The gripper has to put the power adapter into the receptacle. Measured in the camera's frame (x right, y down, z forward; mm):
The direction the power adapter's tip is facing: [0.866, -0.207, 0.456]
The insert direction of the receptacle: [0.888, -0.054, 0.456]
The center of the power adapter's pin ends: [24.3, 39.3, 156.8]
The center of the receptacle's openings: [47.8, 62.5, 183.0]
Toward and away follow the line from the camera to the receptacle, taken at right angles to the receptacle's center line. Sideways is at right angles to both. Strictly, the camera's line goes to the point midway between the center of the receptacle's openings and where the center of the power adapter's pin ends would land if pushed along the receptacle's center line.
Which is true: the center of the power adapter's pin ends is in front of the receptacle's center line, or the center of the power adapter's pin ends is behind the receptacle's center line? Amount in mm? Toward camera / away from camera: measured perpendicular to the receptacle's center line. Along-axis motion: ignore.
21 mm in front

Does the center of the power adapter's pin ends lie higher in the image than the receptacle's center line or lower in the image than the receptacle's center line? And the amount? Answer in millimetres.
18 mm higher

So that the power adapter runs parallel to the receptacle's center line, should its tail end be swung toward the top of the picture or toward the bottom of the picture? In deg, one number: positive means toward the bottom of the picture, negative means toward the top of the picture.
-8
